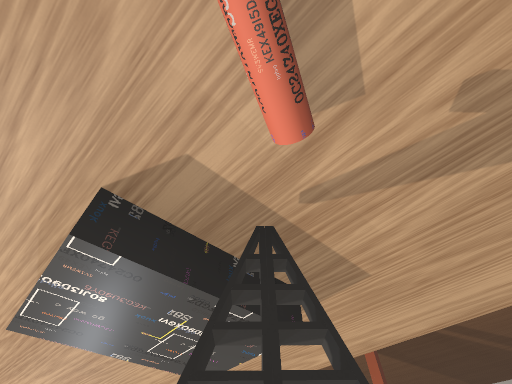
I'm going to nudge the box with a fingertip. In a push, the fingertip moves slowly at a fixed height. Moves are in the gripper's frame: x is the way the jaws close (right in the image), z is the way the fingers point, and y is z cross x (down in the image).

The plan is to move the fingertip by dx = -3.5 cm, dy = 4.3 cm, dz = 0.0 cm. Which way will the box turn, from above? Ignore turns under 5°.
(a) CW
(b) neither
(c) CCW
b
